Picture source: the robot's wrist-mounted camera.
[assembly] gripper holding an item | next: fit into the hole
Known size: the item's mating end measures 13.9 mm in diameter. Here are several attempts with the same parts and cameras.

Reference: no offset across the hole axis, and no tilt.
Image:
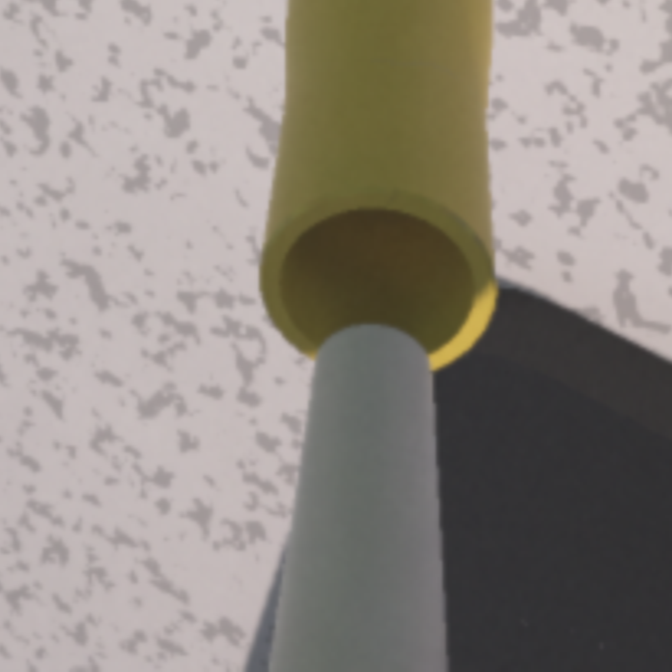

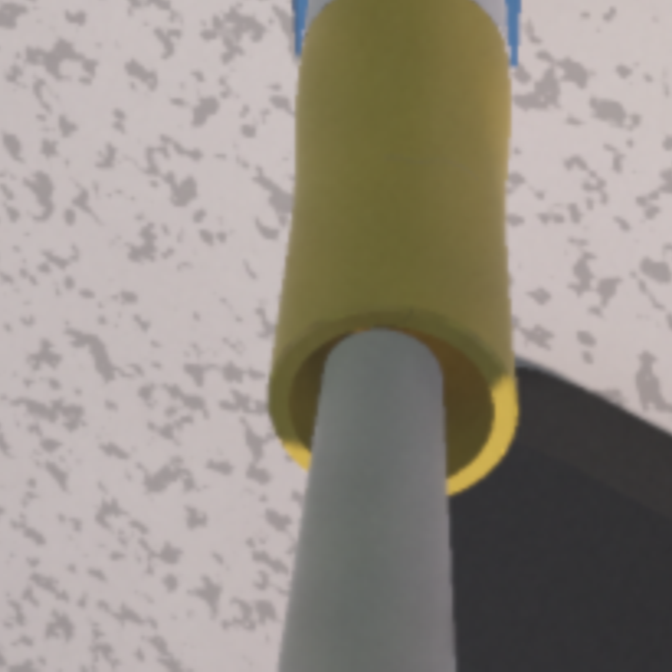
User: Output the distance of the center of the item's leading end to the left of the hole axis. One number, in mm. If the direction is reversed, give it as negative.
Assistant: 0.9
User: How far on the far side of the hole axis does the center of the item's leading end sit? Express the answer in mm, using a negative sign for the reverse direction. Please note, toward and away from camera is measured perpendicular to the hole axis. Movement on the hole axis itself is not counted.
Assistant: -4.8
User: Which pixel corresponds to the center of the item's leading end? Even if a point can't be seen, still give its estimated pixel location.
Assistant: (383, 377)
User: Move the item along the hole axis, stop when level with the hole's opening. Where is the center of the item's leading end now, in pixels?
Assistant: (383, 368)

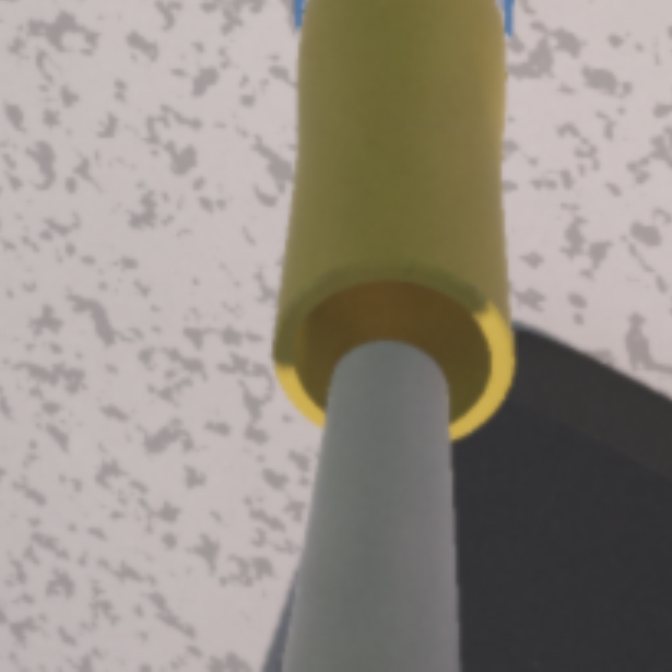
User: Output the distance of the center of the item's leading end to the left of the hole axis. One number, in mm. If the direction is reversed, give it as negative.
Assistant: 0.2
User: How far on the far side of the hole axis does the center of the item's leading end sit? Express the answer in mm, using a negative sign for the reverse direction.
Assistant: -2.8
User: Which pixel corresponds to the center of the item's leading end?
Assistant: (389, 391)
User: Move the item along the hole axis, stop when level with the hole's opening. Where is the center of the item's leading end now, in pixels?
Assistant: (391, 337)
